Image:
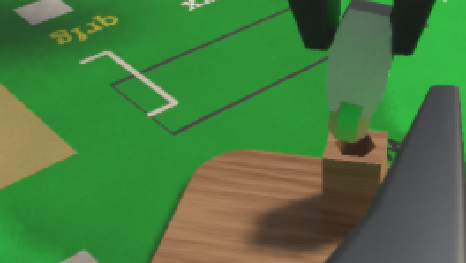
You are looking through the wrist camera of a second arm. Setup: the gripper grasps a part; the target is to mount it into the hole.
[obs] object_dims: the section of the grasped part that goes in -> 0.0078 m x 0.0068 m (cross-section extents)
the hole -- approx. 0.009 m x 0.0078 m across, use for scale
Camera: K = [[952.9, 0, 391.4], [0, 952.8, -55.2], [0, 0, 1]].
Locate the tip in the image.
(346, 132)

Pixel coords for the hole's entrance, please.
(355, 144)

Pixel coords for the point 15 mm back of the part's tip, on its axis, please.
(359, 66)

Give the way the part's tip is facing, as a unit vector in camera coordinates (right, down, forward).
[-0.18, 0.91, 0.38]

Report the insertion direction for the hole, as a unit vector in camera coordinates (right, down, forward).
[-0.04, 0.90, 0.43]

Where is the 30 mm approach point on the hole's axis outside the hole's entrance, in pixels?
(359, 23)

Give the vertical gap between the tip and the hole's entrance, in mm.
12.3 mm

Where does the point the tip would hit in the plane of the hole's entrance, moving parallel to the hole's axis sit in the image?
(345, 182)

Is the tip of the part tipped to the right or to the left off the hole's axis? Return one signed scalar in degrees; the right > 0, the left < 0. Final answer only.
-8

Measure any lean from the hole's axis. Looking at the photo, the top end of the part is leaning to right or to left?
right

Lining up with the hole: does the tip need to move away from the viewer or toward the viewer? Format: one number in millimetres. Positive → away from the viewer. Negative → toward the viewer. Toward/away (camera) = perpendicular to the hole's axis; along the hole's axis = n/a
12.2

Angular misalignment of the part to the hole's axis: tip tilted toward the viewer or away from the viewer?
Toward

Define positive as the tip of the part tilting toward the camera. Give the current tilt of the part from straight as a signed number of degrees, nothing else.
3

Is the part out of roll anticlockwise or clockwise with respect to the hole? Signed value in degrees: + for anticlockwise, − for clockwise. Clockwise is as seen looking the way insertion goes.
0
